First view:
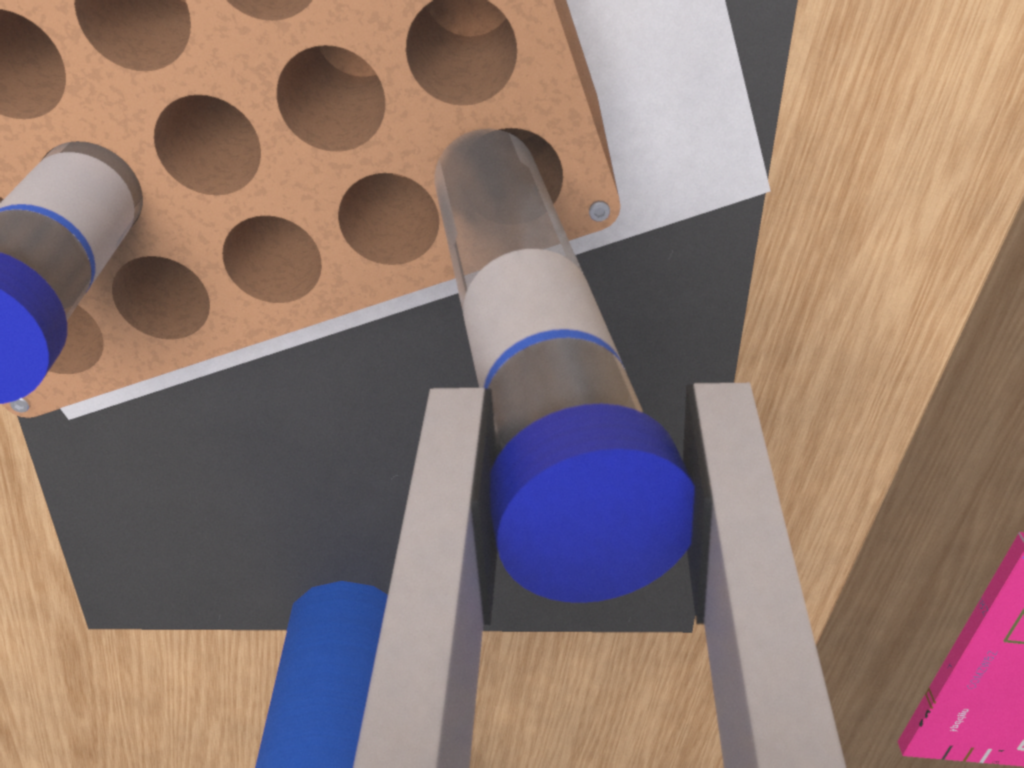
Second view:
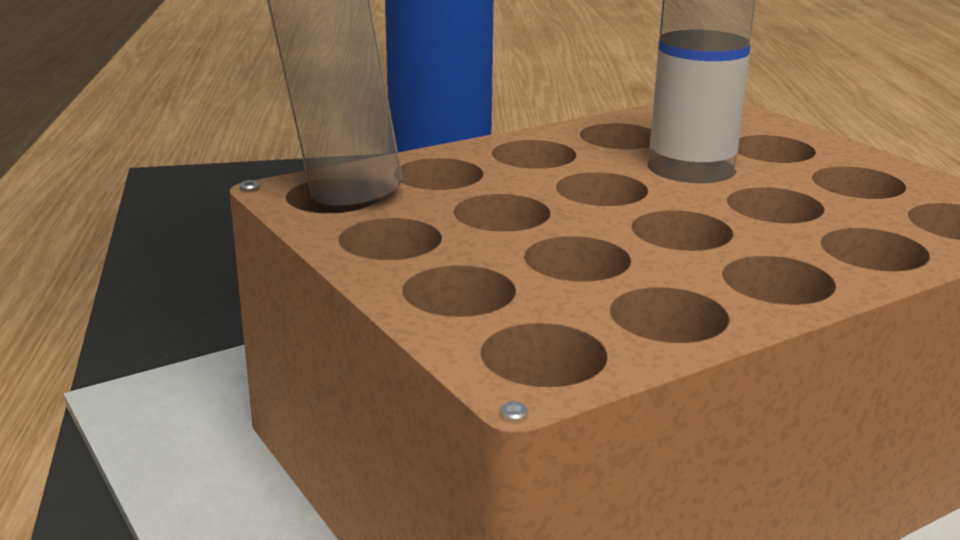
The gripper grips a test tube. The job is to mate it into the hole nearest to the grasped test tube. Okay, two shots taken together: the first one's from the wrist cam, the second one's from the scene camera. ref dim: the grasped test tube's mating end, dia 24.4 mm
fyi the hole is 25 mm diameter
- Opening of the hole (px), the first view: (511, 177)
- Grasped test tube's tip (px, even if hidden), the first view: (484, 176)
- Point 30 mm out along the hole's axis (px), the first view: (511, 233)
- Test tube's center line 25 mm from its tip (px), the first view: (499, 222)
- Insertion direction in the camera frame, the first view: [0.00, -0.57, 0.82]
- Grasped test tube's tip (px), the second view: (357, 189)
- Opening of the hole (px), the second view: (333, 195)
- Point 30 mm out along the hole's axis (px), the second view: (327, 85)
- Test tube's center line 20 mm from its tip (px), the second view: (342, 117)
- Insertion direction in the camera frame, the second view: [-0.01, 0.90, 0.43]
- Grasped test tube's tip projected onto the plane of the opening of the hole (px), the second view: (357, 195)
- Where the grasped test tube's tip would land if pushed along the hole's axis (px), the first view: (485, 173)
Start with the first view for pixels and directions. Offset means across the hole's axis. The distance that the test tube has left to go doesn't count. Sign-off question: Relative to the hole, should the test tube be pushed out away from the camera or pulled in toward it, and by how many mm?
Out away from the camera, 1.0 mm
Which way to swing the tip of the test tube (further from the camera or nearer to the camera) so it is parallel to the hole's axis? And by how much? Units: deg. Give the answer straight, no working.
0°
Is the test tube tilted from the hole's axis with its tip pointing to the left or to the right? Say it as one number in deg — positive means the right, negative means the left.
-9
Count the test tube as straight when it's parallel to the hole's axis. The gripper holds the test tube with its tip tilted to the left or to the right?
The tip is tilted to the left.
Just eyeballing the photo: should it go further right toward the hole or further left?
It should go further right.
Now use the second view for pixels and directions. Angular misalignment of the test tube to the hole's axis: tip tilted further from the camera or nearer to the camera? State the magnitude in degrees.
0°
